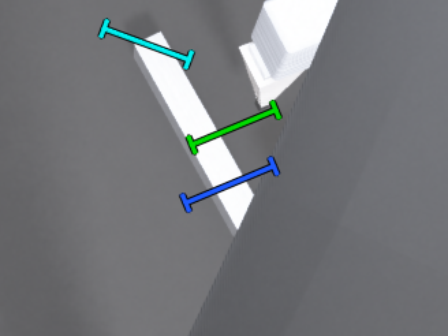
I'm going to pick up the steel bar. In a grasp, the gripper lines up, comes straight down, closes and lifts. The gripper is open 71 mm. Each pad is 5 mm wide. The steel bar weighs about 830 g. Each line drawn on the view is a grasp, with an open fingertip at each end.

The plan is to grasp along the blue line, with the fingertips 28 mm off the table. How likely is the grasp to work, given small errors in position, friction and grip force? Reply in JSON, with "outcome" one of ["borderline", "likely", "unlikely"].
{"outcome": "unlikely"}
